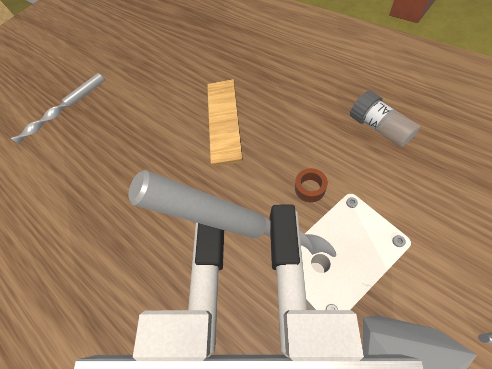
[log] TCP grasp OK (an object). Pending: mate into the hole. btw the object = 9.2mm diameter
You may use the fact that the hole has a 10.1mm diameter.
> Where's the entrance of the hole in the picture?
(320, 263)

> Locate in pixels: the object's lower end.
(329, 249)

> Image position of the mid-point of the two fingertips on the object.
(247, 210)

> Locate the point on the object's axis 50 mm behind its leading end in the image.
(270, 230)

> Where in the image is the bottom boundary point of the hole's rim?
(322, 273)

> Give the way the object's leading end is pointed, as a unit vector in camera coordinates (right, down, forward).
[0.68, 0.31, 0.67]

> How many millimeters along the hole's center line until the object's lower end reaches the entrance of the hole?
Hard to tell when looking along the axis: roughly 0 to 15 mm. A look from the side would settle it.

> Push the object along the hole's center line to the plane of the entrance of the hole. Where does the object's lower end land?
(327, 253)

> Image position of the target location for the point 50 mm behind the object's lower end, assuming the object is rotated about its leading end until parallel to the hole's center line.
(351, 216)

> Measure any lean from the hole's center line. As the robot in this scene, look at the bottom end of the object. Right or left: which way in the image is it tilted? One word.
right

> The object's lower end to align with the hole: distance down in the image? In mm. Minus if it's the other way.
4.9

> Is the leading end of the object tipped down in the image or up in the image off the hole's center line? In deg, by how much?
Up, 1 degree

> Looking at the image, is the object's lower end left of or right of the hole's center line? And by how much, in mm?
Right, 4.0 mm

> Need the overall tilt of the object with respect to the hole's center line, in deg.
34 degrees
